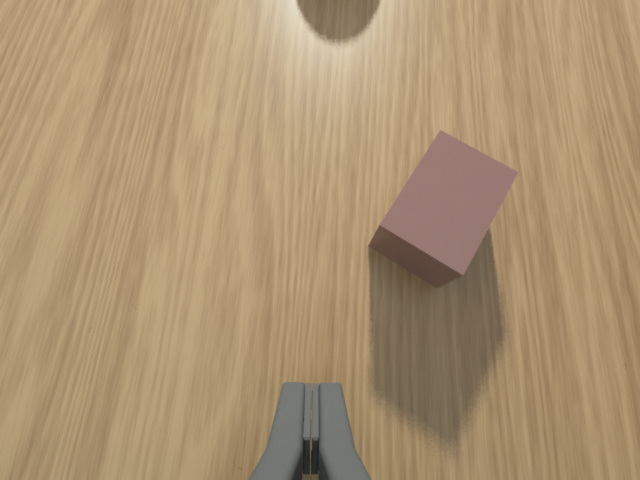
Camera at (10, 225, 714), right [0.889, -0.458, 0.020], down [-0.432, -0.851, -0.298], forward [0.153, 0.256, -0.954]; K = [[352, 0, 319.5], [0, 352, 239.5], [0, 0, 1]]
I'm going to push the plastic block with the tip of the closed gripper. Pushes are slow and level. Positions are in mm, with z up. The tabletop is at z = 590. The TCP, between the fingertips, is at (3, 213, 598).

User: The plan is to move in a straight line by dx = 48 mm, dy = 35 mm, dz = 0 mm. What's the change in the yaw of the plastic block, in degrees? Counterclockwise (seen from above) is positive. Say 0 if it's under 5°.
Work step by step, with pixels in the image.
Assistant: The push goes from (311, 399) to (389, 232).
In the image, it goes mostly up.
The center of mass is at (438, 211). Projected to the push's height, it's at (435, 214).
The push's line passes left of the center of mass.
Pushing up, left of the center of mass, turns it clockwise.
Answer: -12

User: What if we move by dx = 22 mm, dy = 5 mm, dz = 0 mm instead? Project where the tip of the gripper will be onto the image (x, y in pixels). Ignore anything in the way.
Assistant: (368, 349)
